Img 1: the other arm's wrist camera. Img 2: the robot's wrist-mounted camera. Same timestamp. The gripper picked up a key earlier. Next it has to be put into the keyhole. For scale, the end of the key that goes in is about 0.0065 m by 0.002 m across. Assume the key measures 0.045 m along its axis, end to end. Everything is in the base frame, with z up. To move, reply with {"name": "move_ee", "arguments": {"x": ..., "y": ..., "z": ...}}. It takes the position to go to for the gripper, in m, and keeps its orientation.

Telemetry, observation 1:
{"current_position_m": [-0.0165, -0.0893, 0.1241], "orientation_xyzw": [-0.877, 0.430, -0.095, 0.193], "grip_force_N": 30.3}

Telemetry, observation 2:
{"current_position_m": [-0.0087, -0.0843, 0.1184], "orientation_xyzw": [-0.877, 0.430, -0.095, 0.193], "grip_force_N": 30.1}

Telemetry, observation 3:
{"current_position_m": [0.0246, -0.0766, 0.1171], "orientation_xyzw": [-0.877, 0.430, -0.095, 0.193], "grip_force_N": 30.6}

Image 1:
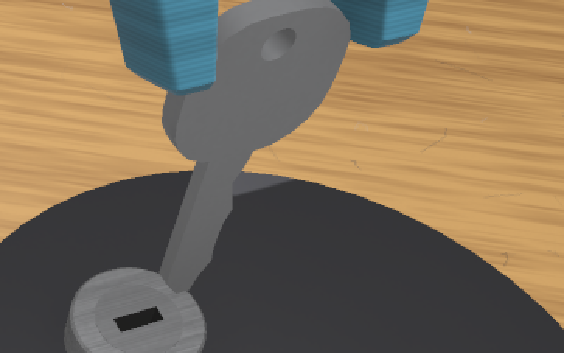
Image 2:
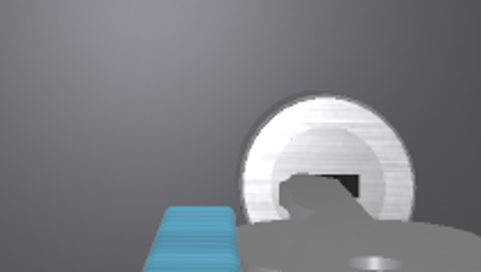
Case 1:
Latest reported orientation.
[-0.877, 0.430, -0.095, 0.193]
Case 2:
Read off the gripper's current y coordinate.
-0.0766 m
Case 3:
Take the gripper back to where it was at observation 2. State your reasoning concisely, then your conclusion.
Now at [0.0246, -0.0766, 0.1171]
Move by [-0.0333, -0.0077, 0.0013]
x: 0.0246 - 0.0333 = -0.0087
y: -0.0766 - 0.0077 = -0.0843
z: 0.1171 + 0.0013 = 0.1184
So: {"name": "move_ee", "arguments": {"x": -0.0087, "y": -0.0843, "z": 0.1184}}
